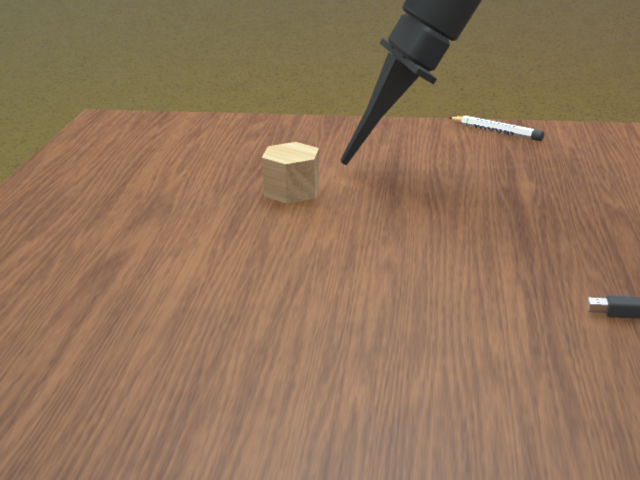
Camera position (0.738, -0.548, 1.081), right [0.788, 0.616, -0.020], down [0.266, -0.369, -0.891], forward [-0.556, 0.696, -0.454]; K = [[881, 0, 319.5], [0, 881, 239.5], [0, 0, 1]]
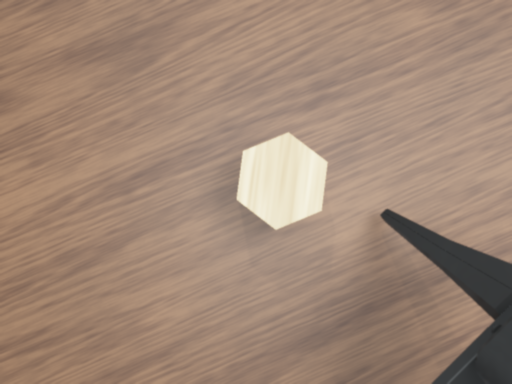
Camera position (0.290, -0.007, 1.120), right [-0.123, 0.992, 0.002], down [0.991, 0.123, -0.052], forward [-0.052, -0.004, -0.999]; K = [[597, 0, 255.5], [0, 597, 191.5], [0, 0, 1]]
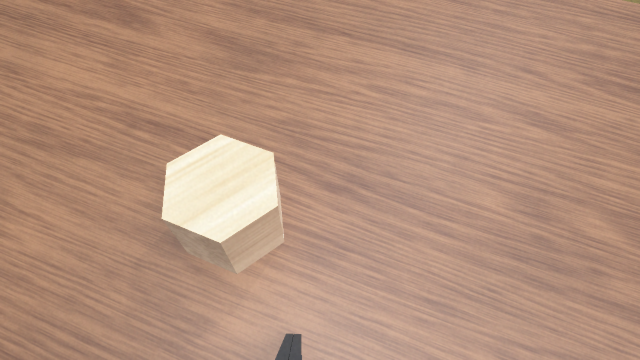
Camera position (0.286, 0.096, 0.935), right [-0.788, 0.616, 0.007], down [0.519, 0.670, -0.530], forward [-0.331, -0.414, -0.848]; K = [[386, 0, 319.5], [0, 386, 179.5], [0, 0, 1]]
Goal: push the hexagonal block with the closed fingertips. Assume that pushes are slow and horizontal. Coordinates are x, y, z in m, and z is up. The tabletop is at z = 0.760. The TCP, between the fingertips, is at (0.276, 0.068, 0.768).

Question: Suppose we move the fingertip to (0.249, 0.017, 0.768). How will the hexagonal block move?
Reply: It slides, and turns counterclockwise by about 25° (seen from above).
